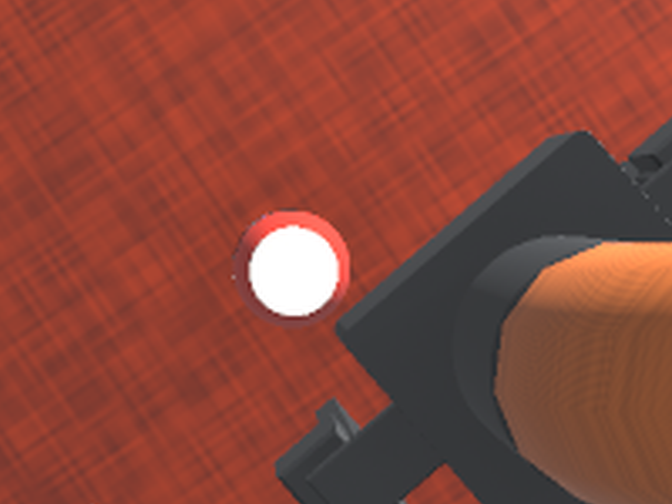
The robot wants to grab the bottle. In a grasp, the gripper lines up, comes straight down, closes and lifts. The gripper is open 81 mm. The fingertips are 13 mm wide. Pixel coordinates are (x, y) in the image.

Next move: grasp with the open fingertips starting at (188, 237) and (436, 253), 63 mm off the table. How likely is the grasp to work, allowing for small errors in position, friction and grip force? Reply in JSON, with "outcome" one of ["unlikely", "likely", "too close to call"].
{"outcome": "too close to call"}
